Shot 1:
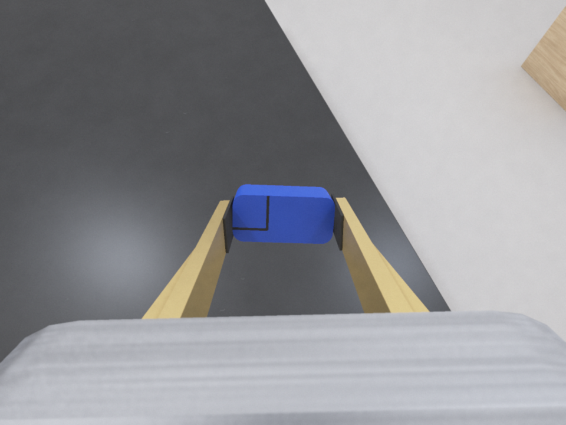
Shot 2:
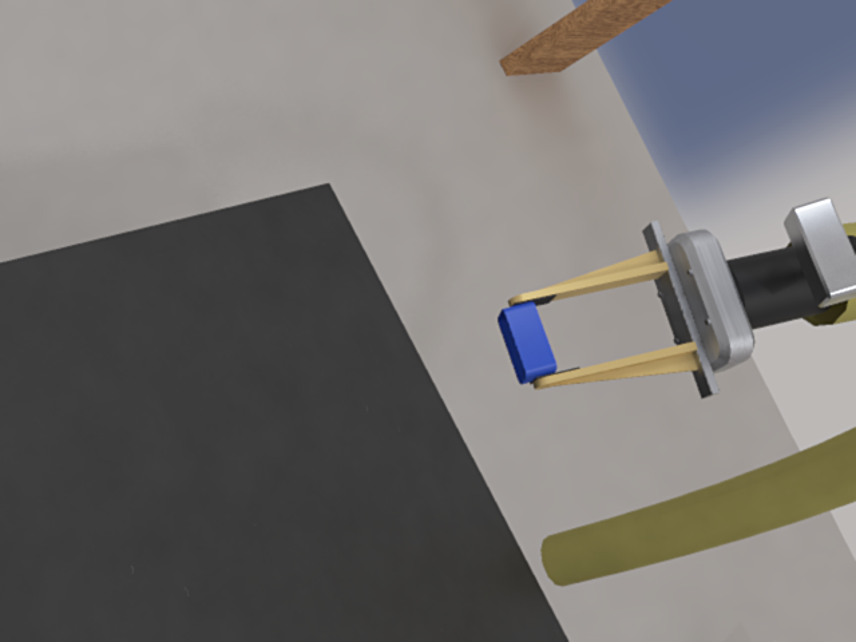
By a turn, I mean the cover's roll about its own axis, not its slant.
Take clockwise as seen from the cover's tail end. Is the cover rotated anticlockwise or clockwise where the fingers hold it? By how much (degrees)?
Clockwise, 4°
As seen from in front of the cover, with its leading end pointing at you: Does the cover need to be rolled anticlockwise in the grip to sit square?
No
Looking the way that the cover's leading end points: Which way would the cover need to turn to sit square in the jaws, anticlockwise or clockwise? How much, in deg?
Anticlockwise, 4°
